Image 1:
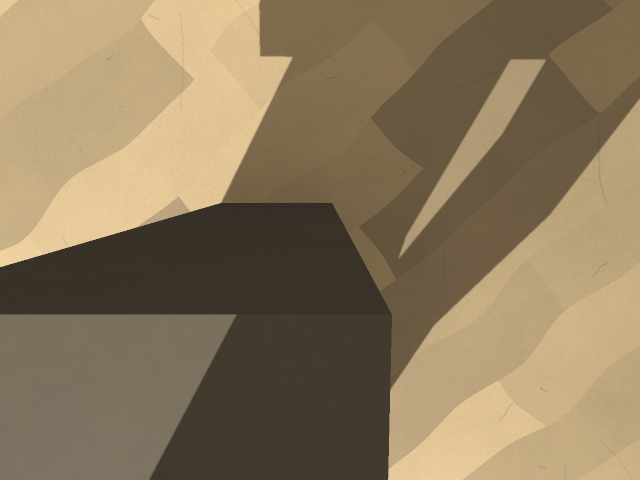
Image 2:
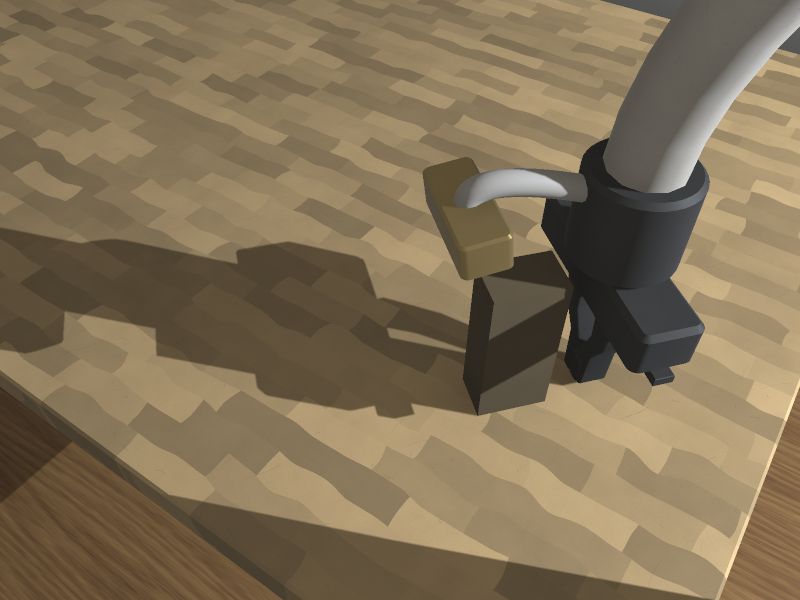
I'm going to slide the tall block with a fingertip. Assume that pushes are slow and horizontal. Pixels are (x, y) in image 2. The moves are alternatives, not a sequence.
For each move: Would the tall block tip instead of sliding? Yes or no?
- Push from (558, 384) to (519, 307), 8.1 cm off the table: Yes
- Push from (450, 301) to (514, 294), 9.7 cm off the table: Yes
